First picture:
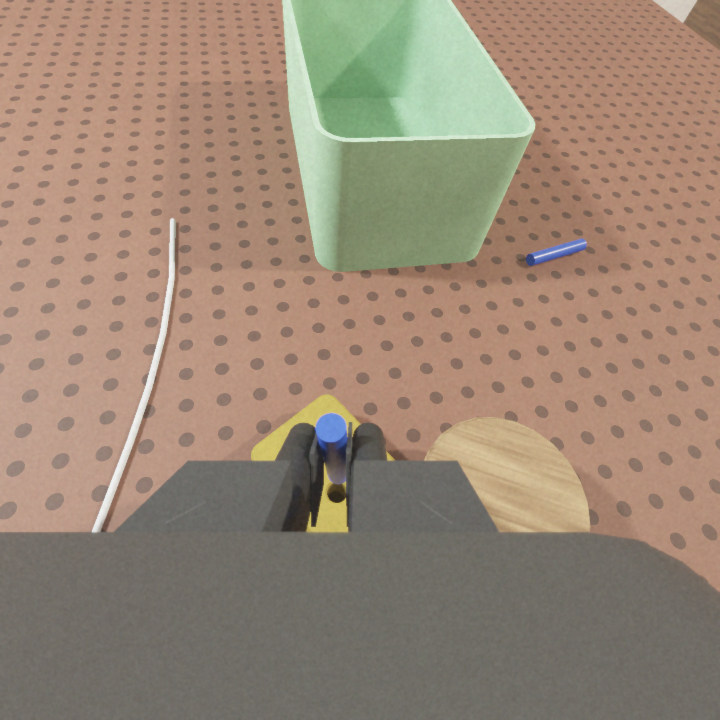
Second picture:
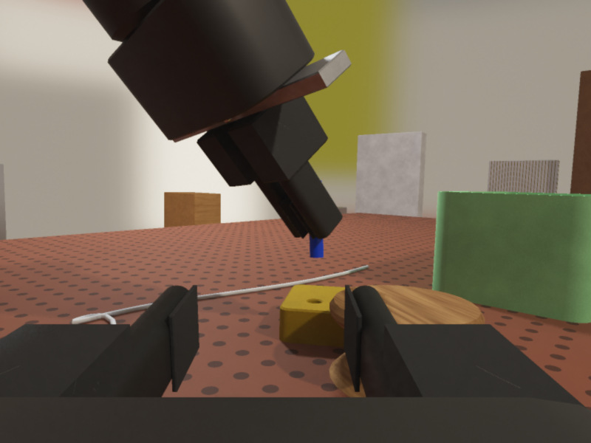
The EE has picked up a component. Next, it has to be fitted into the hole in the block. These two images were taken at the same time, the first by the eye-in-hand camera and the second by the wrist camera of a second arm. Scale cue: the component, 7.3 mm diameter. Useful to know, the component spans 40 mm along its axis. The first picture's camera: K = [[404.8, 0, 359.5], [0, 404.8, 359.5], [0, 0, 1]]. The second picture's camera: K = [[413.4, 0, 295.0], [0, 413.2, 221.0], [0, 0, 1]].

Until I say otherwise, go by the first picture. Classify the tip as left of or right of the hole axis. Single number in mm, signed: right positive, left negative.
-0.4
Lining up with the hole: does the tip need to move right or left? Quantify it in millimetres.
0.4 mm right
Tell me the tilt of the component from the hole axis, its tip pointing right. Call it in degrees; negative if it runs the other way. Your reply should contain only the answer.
+4.9
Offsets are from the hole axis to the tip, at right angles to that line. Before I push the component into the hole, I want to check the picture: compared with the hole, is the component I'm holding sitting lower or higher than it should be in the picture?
higher
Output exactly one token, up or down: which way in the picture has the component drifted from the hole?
up
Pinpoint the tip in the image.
x=338, y=472
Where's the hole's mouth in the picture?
x=337, y=492
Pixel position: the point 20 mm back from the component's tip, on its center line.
x=335, y=453
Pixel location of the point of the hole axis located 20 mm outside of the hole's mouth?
x=339, y=478
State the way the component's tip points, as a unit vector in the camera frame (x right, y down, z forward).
[0.00, 0.51, 0.86]
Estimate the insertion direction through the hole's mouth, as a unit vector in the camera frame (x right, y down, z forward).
[-0.08, 0.51, 0.86]
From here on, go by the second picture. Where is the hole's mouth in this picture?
x=314, y=301
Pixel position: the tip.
x=316, y=257
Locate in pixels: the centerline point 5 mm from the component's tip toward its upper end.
x=316, y=247
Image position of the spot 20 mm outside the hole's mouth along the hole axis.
x=315, y=263
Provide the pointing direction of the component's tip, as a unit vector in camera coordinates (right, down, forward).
[0.03, 1.00, 0.03]
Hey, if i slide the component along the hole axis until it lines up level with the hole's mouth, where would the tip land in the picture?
x=315, y=300
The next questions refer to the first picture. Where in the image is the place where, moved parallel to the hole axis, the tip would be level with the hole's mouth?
x=336, y=489
